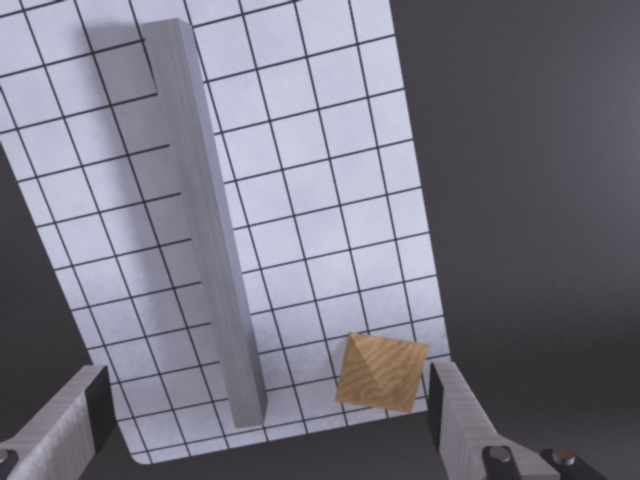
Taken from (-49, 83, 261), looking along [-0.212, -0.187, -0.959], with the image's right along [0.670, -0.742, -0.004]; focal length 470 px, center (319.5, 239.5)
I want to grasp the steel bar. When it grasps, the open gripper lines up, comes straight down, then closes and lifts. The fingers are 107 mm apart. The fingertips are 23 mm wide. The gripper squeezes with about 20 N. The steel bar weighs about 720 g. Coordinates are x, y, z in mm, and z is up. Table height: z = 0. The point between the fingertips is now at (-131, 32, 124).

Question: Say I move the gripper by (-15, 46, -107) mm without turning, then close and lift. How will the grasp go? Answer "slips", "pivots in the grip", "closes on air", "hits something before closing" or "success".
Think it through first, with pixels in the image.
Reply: Open fingertips: (111, 247) and (307, 245)
Their height above the table: 16 mm
Way in: clear.
The fingers overlap it by 7 mm from their tips.
Width at the pads: 19 mm
Once gripped, the pads press on it about 5° from head-on.
Weight: about 720 g
Center of mass: (215, 242), 0 mm horizontally from the middle of where it's gripped
The pads can hold that.
Answer: success

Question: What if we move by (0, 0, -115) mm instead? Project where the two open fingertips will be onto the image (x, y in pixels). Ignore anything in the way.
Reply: (198, 275) and (384, 273)

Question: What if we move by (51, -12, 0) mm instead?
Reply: (235, 314) and (569, 311)

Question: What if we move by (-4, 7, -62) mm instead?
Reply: (152, 312) and (382, 310)
